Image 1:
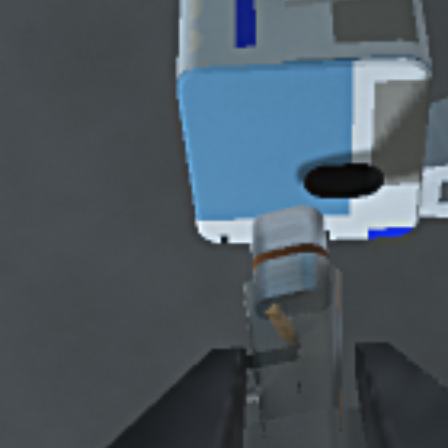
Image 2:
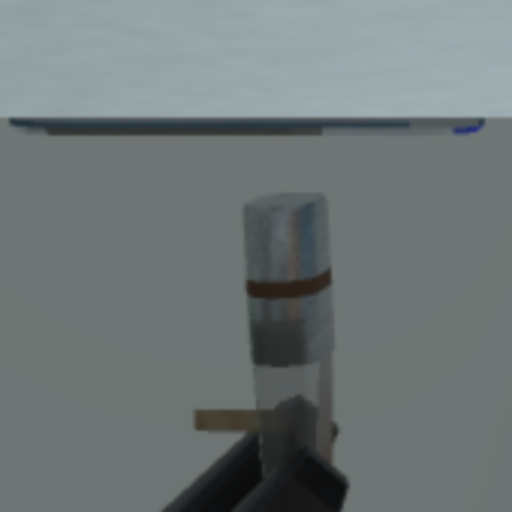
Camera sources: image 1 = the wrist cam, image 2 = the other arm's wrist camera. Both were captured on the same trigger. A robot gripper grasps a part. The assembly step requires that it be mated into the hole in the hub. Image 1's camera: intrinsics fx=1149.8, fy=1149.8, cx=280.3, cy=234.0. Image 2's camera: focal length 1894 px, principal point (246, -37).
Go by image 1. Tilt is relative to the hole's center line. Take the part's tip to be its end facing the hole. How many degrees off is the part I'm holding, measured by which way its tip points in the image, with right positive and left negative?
-2°
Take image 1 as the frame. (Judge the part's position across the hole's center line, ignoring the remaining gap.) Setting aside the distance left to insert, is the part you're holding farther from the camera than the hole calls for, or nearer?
Nearer
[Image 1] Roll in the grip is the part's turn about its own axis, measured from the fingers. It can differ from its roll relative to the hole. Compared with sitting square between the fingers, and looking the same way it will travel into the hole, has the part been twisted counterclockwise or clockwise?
counterclockwise
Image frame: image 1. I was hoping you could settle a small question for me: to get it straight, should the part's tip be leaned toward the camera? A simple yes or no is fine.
No
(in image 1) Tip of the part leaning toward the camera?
Yes
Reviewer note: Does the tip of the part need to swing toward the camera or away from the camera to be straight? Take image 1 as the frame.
The tip needs to swing 3° away from the camera.
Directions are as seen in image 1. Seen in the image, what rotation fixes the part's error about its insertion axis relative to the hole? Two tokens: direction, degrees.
clockwise 17
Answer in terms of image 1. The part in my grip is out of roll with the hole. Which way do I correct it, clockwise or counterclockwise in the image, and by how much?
Clockwise, by 17°.
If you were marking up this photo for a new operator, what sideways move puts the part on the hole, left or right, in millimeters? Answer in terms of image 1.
Right, 6.5 mm
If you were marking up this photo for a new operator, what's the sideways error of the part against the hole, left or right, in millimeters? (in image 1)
Left, 6.5 mm
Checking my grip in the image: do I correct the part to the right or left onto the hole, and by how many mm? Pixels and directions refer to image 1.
Right, 6.5 mm
